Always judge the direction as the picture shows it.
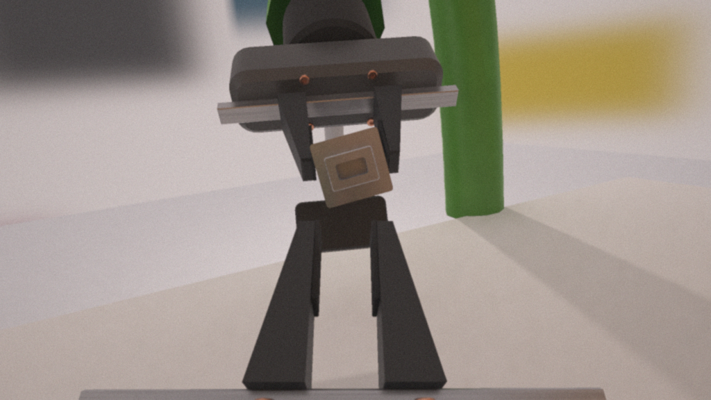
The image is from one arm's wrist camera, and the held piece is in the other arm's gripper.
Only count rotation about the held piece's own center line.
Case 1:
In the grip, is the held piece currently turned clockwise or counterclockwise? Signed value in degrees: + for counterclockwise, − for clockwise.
10.7
